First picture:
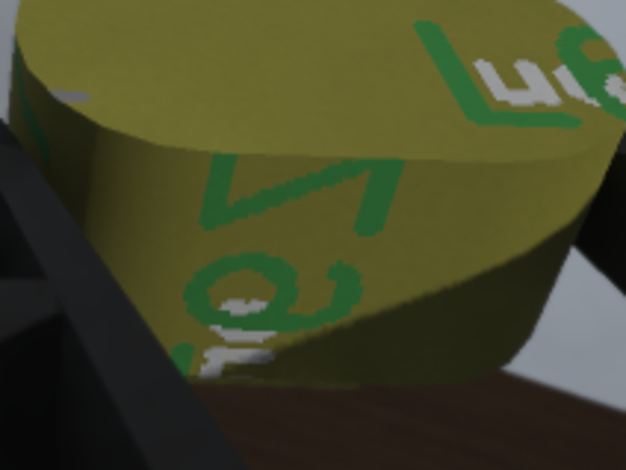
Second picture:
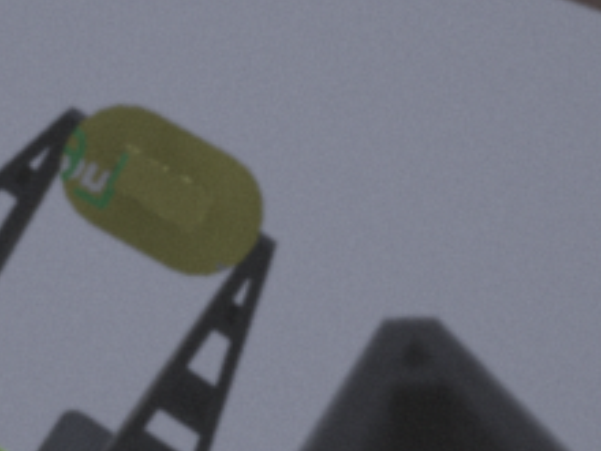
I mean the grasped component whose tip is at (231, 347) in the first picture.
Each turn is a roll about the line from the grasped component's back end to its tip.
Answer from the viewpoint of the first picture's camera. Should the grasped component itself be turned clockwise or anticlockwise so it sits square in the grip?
Anticlockwise

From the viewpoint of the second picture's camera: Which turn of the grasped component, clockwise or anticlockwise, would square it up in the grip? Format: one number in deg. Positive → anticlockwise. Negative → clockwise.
-4

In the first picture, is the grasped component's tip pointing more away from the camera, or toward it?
Away

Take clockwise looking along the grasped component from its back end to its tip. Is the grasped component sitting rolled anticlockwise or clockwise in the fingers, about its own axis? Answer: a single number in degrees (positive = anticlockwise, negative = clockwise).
-4
